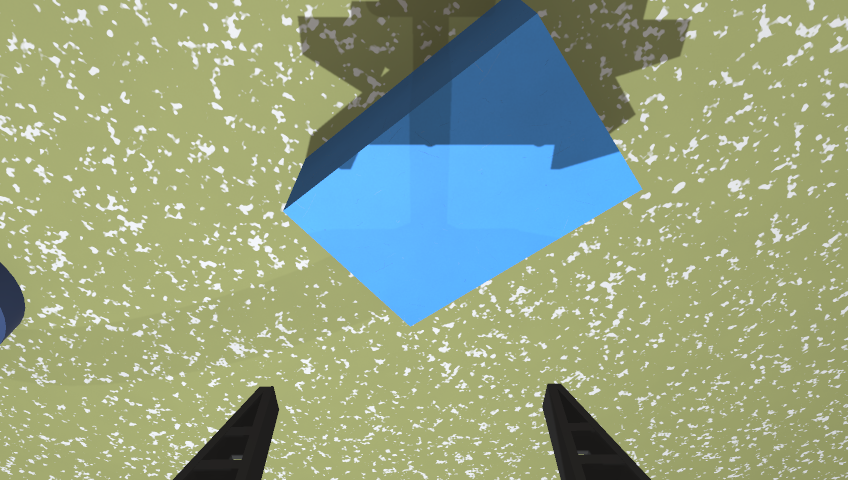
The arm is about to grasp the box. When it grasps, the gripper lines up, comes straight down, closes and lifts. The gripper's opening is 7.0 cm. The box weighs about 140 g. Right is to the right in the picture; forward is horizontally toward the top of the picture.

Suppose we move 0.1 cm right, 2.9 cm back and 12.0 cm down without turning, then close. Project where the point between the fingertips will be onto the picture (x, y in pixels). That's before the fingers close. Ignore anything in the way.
[414, 235]

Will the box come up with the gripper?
No.
